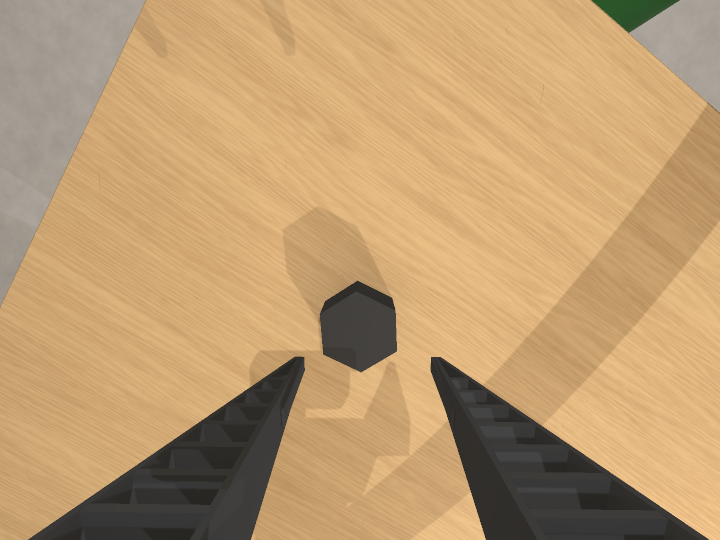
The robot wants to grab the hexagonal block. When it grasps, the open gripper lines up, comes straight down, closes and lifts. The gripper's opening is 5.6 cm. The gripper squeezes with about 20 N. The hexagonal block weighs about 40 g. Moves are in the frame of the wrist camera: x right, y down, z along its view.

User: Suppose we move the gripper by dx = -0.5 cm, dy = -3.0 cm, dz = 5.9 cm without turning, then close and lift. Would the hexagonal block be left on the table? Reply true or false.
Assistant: true
